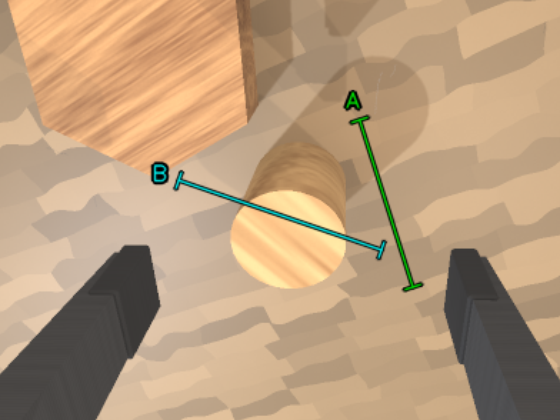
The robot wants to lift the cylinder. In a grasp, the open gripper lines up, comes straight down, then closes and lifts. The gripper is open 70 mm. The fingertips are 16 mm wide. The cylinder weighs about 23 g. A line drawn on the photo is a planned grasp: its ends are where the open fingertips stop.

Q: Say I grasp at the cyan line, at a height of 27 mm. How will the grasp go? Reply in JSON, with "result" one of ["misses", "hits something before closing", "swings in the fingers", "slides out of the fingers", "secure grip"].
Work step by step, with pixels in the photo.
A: Open fingertips: [178, 180] and [381, 250]
Way in: clear.
The fingers overlap it by 12 mm from their tips.
Width at the pads: 34 mm
Once gripped, the pads press on it head-on.
Weight: about 23 g
Center of mass: [294, 210], 1 mm horizontally from the middle of where it's gripped
The pads can hold that.
Answer: {"result": "secure grip"}
